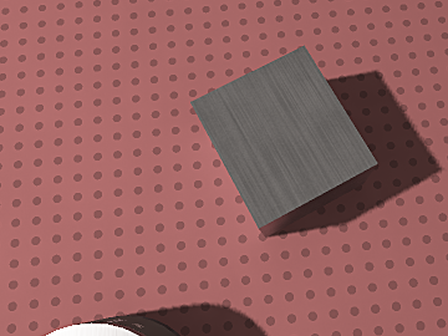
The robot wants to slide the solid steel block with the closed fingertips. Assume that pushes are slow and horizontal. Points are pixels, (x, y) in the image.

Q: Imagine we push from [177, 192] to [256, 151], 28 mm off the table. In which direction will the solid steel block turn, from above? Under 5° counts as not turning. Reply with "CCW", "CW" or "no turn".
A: no turn

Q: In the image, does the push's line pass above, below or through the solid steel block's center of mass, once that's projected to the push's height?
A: Through it

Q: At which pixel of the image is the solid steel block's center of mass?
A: [284, 146]
